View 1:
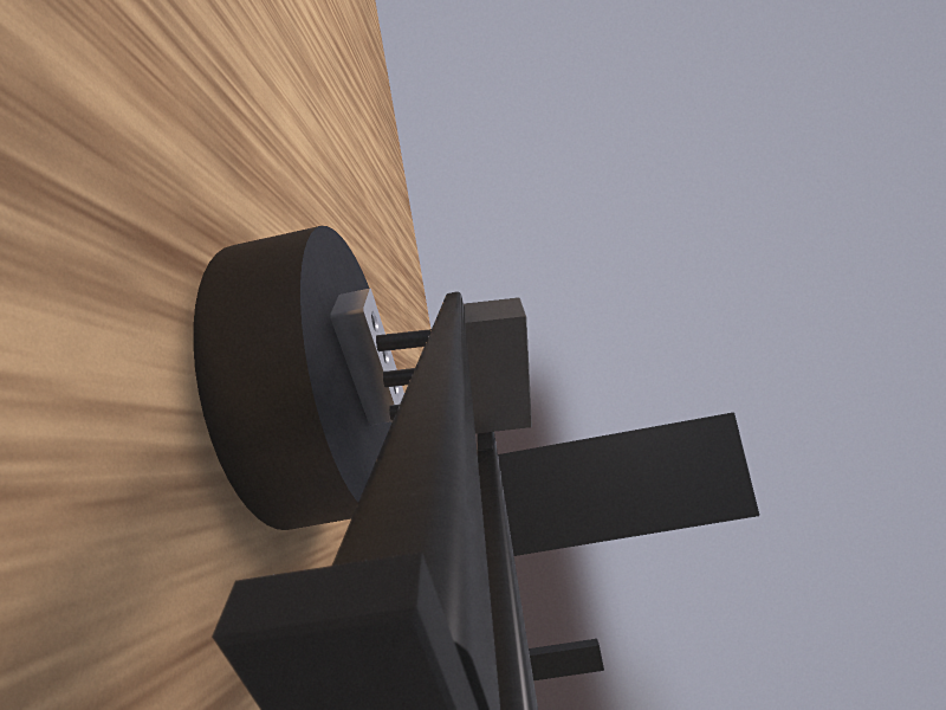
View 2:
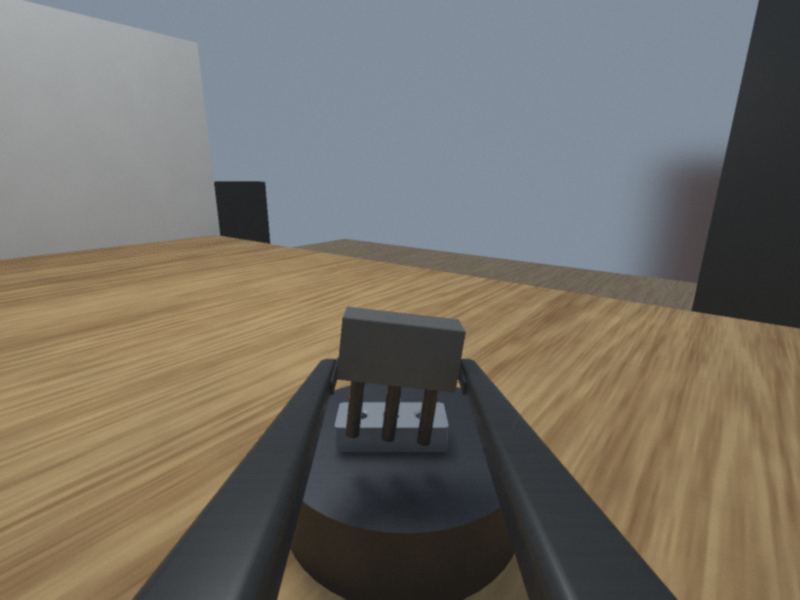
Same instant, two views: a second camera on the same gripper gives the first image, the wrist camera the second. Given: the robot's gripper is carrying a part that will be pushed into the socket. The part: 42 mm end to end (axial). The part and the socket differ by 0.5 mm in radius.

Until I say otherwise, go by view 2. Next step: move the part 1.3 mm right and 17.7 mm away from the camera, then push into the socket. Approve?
No. Swing the part's back end 6.9° left and 2.9° toward the camera, pivoting on its leading end. Then make that move, and slide it straight in.

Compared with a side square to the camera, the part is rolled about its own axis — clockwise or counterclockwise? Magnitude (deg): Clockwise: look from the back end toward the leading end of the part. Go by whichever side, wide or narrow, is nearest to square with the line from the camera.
Counterclockwise, 3.8°

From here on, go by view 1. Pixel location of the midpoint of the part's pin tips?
[384, 379]

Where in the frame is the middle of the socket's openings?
[385, 355]

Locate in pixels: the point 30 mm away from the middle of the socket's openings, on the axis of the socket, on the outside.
[476, 337]

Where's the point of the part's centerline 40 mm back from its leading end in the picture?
[518, 364]

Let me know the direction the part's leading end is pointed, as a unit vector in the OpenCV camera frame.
[-0.99, 0.11, -0.01]

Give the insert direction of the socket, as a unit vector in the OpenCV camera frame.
[-0.98, 0.19, 0.09]

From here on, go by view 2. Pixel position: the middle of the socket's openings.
[391, 414]

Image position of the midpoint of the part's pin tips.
[387, 438]

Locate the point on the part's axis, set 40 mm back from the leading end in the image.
[402, 324]

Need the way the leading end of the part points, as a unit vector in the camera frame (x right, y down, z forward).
[-0.12, 0.96, 0.24]

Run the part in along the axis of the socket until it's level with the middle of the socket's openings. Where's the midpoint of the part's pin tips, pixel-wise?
[387, 443]

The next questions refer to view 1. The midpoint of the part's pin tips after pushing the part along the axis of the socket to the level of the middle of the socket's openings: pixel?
[378, 380]

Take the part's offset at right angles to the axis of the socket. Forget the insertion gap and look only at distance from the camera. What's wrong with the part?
Too close to the camera.

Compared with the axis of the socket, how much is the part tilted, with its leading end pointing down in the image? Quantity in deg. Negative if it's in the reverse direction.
-4.7
